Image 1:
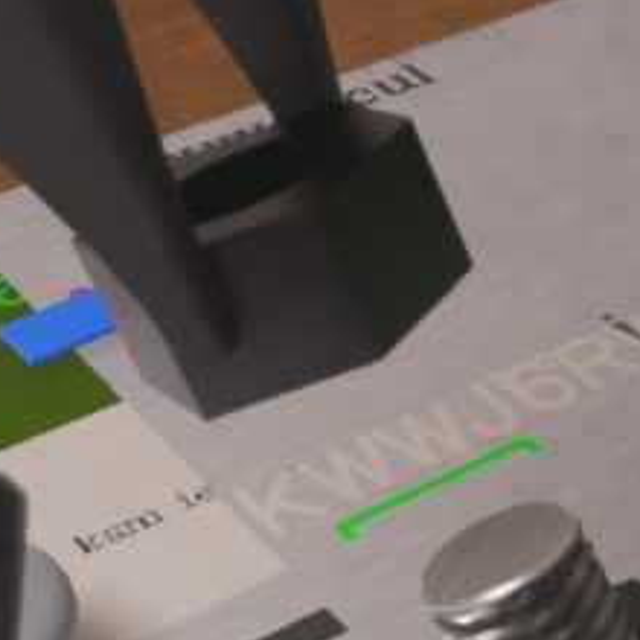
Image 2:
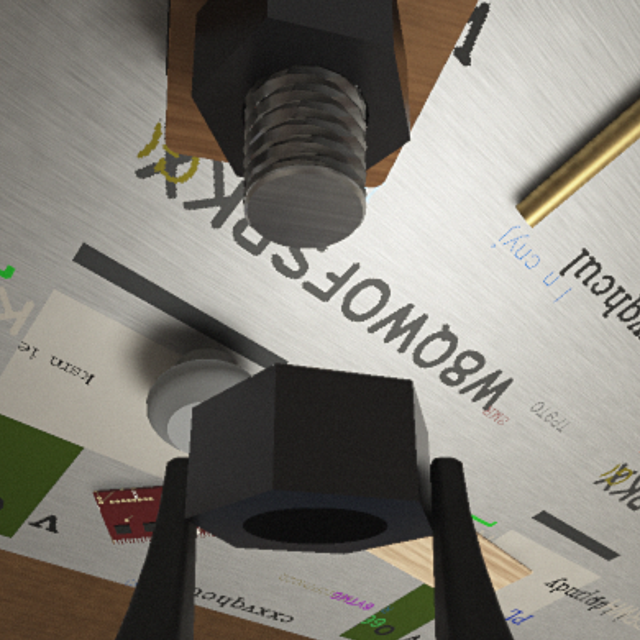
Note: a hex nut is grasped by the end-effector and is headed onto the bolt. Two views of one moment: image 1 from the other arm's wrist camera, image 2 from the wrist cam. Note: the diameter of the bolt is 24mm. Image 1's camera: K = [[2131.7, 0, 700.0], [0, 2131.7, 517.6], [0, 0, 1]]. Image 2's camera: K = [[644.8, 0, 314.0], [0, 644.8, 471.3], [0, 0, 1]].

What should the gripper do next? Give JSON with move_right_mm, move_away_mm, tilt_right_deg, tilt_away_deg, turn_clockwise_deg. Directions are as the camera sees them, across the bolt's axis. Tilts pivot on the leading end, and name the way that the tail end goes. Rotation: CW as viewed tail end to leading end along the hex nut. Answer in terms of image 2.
{"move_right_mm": -2.0, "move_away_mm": -7.0, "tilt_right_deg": 0, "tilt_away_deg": 4, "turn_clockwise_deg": 0}
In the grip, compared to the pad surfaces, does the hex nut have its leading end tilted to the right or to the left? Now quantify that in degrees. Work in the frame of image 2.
0°
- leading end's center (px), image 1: [308, 326]
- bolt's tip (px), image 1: [495, 549]
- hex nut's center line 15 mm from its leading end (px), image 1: [258, 219]
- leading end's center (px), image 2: [315, 419]
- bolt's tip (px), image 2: [305, 214]
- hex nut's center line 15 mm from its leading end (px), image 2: [315, 497]
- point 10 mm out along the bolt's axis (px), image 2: [304, 261]
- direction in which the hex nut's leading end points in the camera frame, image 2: [0.00, -0.94, 0.33]
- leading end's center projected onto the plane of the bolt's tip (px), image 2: [315, 237]
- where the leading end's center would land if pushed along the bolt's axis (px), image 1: [445, 570]
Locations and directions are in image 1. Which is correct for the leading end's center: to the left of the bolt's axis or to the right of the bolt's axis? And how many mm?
7.0 mm left
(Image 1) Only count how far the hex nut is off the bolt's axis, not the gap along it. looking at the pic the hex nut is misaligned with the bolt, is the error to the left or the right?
to the left
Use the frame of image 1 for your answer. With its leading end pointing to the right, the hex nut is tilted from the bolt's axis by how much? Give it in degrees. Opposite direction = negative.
-4
